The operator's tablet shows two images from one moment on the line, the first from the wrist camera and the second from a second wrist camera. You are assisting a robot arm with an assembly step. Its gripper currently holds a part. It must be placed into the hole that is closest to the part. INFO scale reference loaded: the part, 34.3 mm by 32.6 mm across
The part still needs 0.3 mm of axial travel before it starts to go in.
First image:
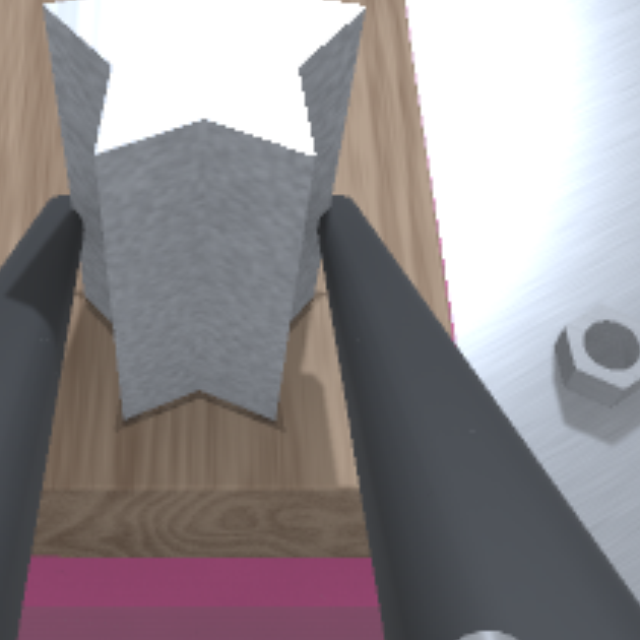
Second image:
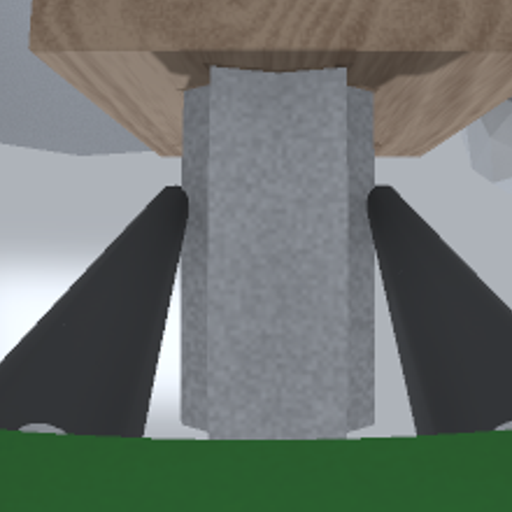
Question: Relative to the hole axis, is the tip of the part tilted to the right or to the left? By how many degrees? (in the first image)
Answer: 0°
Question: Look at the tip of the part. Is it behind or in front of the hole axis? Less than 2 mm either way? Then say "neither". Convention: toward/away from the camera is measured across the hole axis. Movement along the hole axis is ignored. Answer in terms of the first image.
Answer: neither
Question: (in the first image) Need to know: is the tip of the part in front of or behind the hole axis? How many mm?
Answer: In front, 0.1 mm
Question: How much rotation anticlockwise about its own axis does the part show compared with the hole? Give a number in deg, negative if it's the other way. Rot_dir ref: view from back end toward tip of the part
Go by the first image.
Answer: 0
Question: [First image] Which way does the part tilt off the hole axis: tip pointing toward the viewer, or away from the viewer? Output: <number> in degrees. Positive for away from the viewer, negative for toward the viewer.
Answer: 0
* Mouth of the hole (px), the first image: (199, 329)
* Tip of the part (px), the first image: (199, 328)
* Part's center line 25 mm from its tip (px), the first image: (201, 233)
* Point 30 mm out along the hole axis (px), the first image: (200, 211)
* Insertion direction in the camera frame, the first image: [0.00, 0.56, 0.83]
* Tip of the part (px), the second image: (278, 85)
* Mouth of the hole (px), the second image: (278, 83)
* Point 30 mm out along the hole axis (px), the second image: (278, 258)
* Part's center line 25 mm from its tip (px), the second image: (277, 230)
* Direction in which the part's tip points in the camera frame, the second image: [0.00, -0.99, 0.16]
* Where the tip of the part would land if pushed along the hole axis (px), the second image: (278, 83)
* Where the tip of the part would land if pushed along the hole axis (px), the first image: (199, 329)
